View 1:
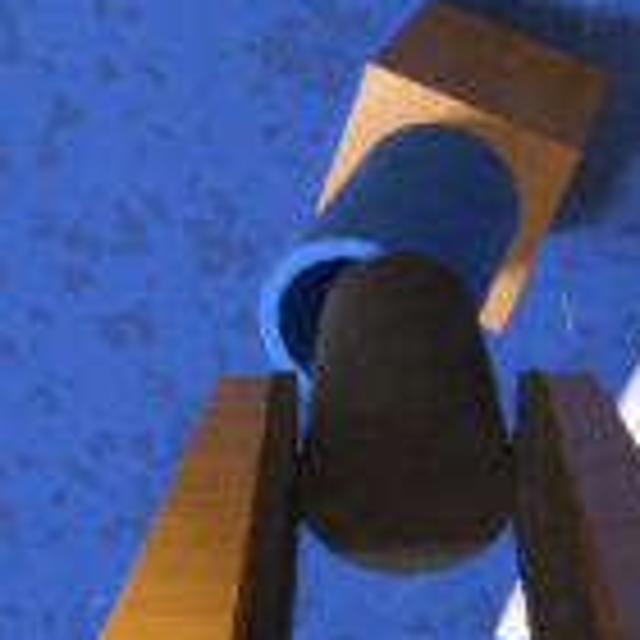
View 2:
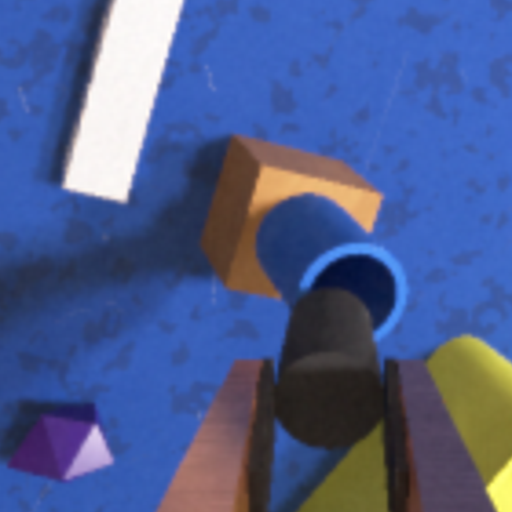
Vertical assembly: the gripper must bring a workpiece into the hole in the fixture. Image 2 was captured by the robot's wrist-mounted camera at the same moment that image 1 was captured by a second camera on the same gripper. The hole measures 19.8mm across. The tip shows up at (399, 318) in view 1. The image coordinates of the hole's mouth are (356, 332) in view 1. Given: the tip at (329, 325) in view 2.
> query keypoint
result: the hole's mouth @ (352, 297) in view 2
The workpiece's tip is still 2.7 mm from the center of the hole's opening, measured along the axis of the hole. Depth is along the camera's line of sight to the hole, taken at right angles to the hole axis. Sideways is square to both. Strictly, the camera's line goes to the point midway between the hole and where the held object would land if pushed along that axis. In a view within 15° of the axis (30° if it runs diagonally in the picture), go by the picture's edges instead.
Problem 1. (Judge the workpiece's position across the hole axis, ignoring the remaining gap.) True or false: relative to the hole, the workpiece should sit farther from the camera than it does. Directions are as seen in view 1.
True
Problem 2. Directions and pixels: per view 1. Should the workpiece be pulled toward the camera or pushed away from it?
pushed
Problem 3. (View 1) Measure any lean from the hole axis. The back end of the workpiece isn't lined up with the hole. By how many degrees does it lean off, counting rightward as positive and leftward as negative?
+15°
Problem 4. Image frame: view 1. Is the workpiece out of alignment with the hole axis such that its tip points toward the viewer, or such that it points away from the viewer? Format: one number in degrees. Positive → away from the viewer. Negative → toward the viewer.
+8
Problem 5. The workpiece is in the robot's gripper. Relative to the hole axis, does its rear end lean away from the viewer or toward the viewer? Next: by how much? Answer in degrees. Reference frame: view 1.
8 deg toward
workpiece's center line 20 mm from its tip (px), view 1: (404, 419)
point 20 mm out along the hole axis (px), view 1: (297, 426)
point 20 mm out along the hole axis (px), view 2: (385, 336)
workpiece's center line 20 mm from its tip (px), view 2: (329, 370)
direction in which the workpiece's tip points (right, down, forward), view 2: [0.00, -0.34, 0.94]
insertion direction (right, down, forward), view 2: [-0.30, -0.31, 0.90]
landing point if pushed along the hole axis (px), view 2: (325, 320)
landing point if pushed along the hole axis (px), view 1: (406, 307)
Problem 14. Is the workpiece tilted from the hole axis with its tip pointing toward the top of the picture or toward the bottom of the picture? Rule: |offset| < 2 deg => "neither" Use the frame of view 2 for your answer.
neither
